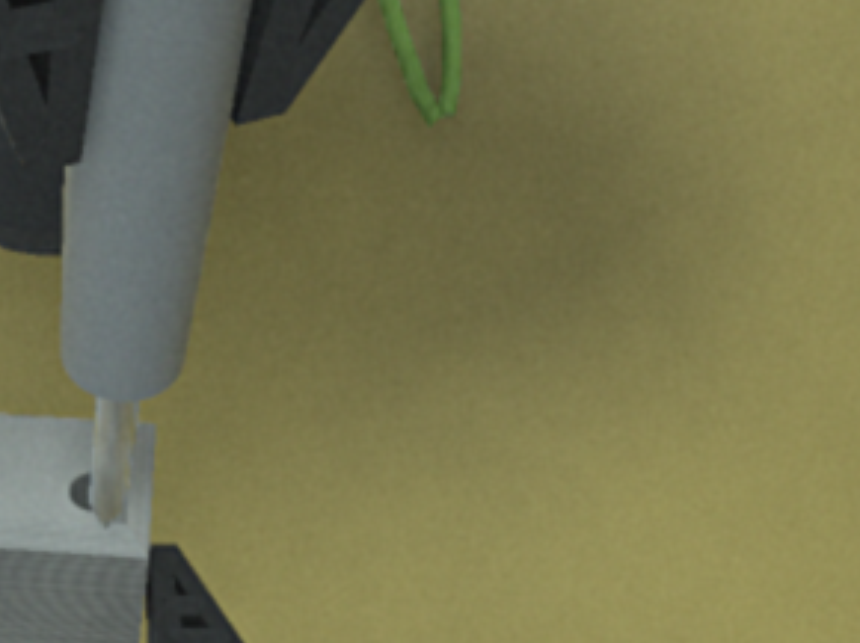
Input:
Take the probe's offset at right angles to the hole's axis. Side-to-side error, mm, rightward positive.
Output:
1.4 mm
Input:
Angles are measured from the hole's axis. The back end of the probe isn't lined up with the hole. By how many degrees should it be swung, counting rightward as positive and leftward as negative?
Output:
-2°
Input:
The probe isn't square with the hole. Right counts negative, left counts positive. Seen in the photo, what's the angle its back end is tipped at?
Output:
-2°
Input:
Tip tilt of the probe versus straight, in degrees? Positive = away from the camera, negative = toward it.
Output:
+6°
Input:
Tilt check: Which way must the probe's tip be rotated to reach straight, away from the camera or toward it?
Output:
The tip must be rotated 6° toward the camera.
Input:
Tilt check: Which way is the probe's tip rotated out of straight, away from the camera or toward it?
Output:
The tip is rotated 6° away from the camera.
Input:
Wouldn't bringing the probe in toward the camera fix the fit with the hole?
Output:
No
